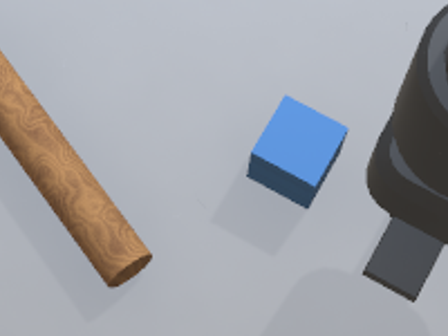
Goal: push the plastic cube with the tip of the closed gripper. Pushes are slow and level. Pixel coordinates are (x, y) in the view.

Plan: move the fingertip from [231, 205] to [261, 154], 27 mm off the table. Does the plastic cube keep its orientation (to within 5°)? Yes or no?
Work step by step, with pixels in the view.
In the view, it goes mostly up.
The center of mass is at [296, 152]. Projected to the push's height, it's at [299, 143].
The push's line passes left of the center of mass.
Pushing up, left of the center of mass, turns it clockwise.
Answer: No
